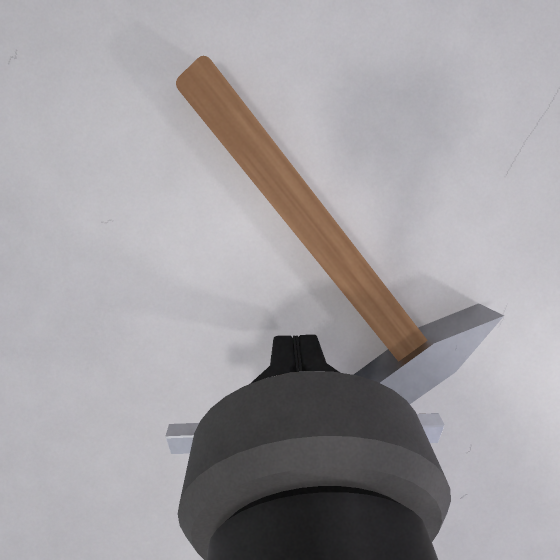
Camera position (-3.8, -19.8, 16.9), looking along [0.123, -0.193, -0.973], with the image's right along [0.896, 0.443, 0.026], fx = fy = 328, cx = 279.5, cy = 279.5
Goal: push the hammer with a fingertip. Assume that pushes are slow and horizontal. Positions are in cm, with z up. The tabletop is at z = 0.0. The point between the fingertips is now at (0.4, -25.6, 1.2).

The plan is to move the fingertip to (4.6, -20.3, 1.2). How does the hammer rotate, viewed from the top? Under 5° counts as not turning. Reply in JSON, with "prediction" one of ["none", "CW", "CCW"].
{"prediction": "CW"}

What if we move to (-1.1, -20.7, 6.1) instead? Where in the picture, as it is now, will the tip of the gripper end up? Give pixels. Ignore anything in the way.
(332, 266)
